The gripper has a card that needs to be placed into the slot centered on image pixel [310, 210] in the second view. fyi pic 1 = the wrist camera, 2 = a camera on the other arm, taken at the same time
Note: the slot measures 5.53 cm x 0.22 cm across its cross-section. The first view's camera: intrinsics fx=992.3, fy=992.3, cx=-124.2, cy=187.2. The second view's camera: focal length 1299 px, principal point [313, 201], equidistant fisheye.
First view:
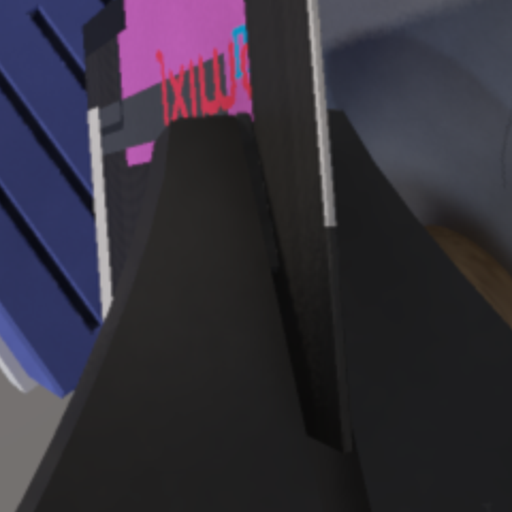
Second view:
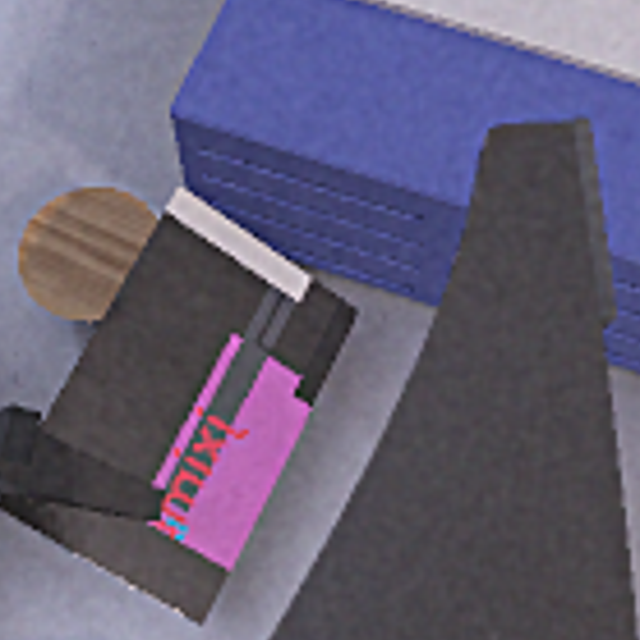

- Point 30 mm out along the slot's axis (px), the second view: [264, 316]
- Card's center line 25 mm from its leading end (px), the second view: [224, 337]
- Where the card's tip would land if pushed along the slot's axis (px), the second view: [291, 204]
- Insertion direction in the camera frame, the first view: [0.01, 0.10, 1.00]
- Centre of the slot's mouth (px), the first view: [64, 167]
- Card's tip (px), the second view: [271, 249]
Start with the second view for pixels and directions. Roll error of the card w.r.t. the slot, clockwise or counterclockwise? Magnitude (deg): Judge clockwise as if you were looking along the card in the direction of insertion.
Clockwise, 31 deg
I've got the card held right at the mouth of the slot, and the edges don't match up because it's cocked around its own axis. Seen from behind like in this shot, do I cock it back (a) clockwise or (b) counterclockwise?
b
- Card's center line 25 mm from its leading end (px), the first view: [134, 174]
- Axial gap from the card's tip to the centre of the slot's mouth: 13.2 mm
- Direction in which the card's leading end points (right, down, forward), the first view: [-0.01, 0.03, 1.00]
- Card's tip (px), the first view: [95, 180]
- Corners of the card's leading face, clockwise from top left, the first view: [82, 34], [87, 34], [108, 327], [103, 328]
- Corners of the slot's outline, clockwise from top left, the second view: [205, 174], [418, 242], [417, 246], [205, 178]
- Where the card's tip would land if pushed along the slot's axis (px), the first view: [81, 187]
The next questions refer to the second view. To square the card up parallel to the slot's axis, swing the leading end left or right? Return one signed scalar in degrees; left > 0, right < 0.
+4
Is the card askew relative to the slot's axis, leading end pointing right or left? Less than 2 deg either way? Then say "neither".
Right
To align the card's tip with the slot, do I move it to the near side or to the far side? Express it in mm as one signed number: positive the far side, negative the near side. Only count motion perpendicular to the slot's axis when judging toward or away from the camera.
-1.2
